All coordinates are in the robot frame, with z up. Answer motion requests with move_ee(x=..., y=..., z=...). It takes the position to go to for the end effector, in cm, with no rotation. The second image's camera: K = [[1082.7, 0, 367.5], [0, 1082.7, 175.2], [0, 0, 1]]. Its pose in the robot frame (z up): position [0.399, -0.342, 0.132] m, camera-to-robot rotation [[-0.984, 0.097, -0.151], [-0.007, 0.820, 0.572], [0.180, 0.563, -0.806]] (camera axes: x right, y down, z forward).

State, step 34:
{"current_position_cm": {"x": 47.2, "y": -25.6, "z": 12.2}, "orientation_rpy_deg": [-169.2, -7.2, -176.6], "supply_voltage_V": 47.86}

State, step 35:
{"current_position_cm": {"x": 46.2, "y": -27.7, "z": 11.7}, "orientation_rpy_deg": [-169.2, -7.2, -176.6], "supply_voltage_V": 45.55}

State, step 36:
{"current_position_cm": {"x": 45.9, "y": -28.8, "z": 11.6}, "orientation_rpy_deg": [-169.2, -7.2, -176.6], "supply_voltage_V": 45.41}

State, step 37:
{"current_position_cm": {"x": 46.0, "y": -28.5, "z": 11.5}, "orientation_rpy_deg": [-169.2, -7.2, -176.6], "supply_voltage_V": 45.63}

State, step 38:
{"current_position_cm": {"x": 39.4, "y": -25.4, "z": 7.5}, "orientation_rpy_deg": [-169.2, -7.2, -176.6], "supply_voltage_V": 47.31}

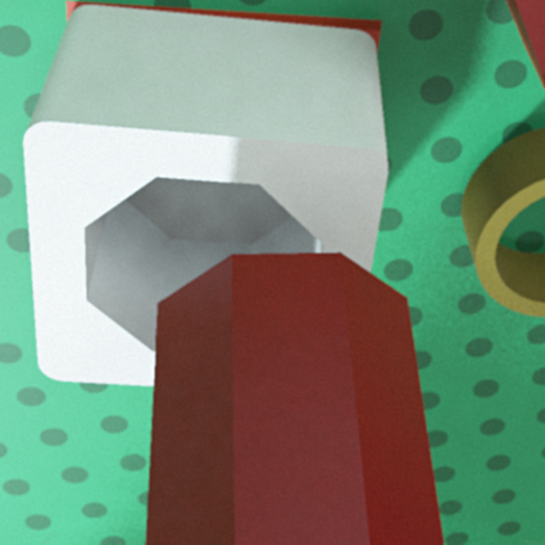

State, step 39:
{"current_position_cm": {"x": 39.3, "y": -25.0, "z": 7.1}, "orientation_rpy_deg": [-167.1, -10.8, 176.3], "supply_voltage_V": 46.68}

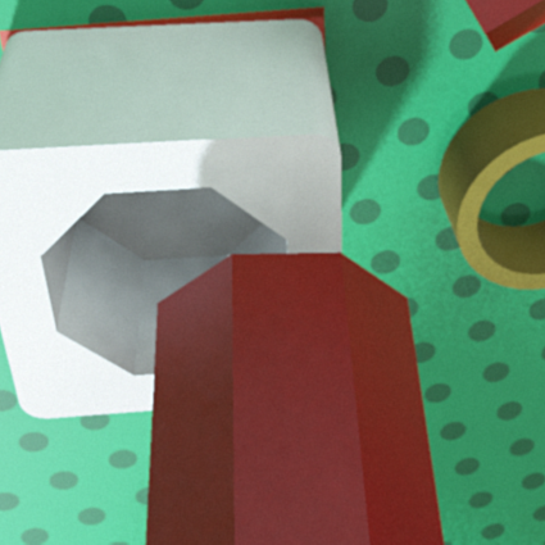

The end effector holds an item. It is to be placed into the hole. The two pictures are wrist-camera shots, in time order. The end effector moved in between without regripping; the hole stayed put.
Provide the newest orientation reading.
[-167.1, -10.8, 176.3]
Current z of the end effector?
7.1
